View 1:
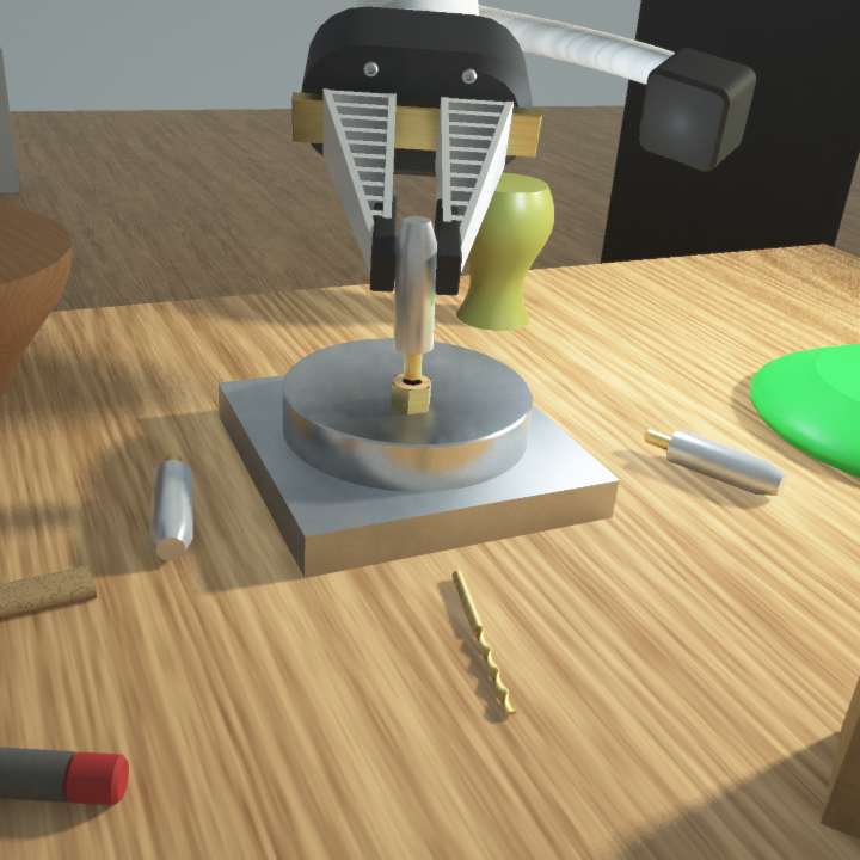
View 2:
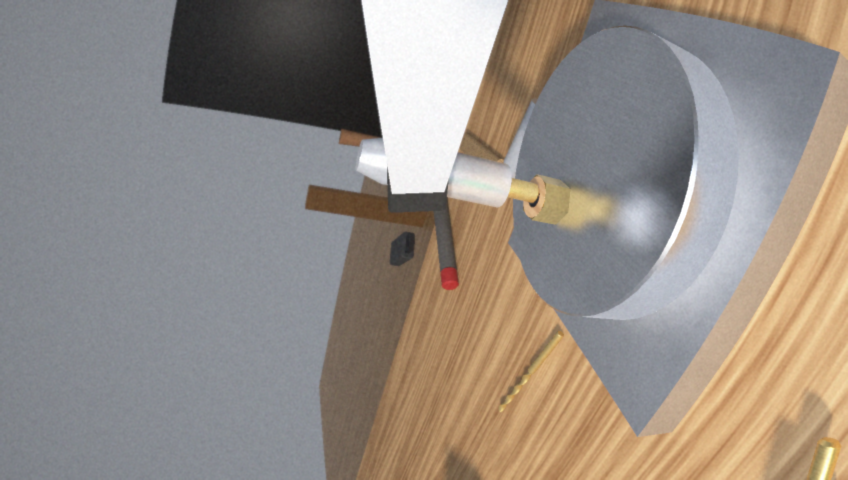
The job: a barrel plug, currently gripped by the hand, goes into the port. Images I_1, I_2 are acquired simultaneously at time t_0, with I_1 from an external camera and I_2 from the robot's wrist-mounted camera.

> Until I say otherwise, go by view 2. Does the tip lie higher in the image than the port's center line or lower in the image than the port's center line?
Higher
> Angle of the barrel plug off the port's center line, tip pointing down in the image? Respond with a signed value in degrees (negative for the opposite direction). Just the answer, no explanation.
1
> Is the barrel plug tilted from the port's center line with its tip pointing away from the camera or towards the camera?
Towards
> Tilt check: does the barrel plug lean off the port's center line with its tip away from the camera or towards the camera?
Towards
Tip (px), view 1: (412, 378)
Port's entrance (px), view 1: (412, 381)
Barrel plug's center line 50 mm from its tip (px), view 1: (416, 220)
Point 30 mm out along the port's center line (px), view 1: (418, 289)
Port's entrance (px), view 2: (534, 196)
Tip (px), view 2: (535, 193)
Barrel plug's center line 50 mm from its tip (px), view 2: (360, 155)
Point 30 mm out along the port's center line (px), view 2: (434, 176)
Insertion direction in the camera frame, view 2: [0.94, 0.14, 0.30]
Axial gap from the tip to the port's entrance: 0.2 mm
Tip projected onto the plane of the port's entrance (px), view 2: (536, 193)
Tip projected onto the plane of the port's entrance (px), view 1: (412, 379)
